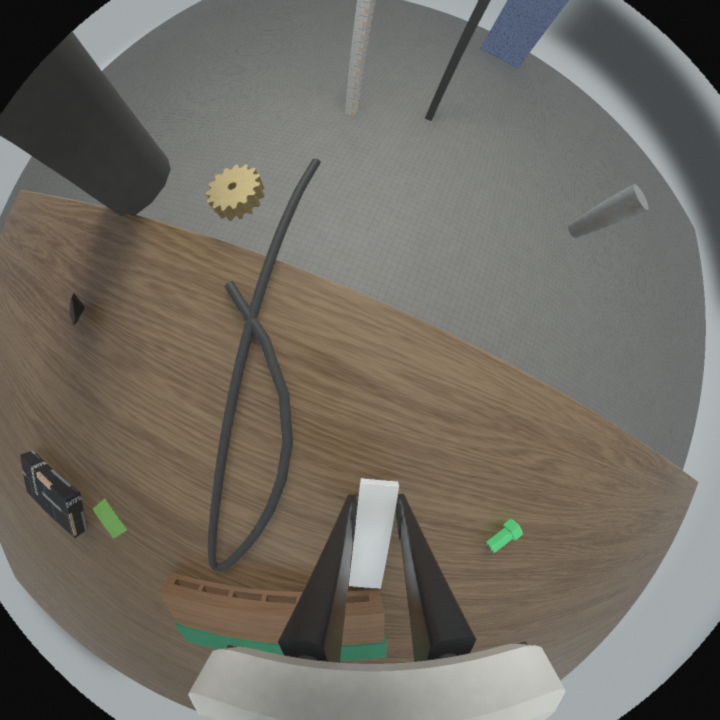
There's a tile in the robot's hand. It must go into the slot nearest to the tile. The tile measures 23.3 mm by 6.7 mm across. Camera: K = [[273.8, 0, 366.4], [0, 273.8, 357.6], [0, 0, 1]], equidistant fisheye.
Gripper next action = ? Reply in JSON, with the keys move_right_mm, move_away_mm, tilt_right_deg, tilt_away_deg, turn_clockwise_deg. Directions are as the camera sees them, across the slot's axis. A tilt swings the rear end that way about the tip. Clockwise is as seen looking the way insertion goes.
{"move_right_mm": -9.4, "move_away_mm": -0.9, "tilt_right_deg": -7, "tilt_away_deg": 0, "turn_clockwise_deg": -8}
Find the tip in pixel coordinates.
(364, 584)
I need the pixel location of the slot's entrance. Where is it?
(353, 599)
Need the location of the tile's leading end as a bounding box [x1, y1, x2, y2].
[348, 580, 380, 588]
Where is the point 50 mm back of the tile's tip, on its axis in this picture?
(372, 535)
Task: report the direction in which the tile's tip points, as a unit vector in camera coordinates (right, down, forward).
[-0.10, 0.99, -0.01]
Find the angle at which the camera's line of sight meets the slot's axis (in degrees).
39.7°
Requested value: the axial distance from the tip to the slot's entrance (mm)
17 mm
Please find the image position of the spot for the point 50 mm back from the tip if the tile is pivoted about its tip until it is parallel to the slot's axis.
(362, 536)
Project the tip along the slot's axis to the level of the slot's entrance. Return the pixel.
(365, 597)
